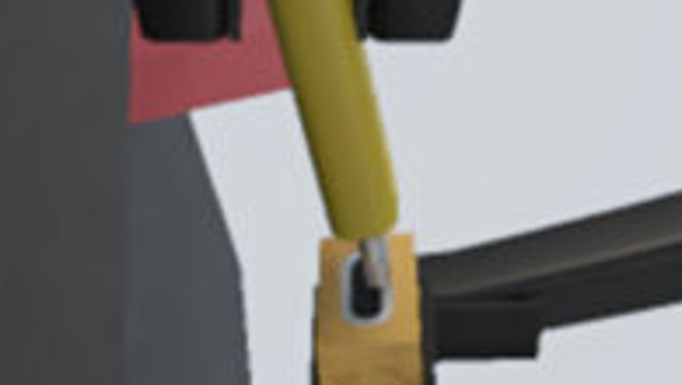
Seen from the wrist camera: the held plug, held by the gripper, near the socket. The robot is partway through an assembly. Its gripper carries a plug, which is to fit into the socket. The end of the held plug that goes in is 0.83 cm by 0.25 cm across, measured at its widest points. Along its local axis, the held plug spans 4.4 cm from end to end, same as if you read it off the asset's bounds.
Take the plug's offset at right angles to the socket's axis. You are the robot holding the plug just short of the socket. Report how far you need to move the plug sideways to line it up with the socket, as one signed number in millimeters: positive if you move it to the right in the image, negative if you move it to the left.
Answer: -1.4 mm
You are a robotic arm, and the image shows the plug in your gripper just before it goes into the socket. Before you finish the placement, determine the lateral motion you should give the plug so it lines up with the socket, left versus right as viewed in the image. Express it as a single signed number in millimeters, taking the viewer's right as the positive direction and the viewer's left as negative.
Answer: -1.4 mm
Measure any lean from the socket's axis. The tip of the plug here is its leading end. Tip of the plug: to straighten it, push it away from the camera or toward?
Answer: Away
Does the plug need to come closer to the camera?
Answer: Yes.
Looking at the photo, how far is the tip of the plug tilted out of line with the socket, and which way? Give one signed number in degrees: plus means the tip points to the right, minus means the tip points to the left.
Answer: 7°
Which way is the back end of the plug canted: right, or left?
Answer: It's canted left.
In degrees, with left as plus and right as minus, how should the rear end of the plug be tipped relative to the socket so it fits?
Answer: -7°
